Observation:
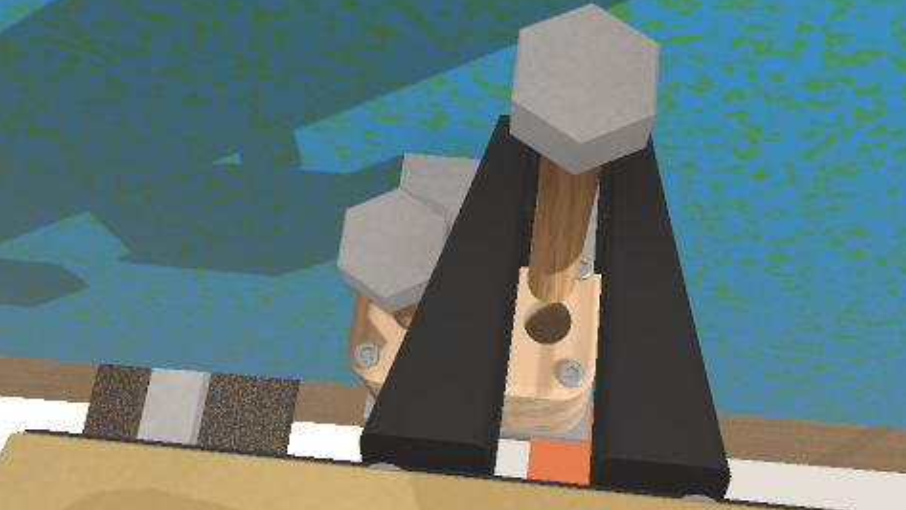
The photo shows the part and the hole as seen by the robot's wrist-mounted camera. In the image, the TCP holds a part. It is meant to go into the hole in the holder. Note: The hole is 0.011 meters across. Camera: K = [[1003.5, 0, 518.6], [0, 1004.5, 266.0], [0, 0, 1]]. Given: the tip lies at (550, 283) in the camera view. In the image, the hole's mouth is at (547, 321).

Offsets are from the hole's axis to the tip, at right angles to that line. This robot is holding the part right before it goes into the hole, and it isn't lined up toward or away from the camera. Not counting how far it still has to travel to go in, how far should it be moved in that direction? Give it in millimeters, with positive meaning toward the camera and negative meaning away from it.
+3 mm
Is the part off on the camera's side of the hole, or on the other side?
the other side
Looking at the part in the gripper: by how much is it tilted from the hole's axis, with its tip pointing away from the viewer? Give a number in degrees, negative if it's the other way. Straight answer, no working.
-2
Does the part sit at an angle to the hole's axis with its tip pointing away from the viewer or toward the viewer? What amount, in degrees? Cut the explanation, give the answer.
toward, 2°
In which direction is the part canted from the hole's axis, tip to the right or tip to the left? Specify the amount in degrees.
left, 2°
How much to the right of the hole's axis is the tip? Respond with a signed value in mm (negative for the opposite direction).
0
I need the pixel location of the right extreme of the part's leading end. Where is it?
(567, 284)
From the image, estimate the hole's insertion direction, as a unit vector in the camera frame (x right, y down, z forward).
[0.01, 0.34, 0.94]
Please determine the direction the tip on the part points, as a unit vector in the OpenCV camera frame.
[-0.03, 0.37, 0.93]
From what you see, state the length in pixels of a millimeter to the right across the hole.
4.4
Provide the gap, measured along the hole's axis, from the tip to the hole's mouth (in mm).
17 mm
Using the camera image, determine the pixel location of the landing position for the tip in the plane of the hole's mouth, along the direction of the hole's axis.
(549, 307)
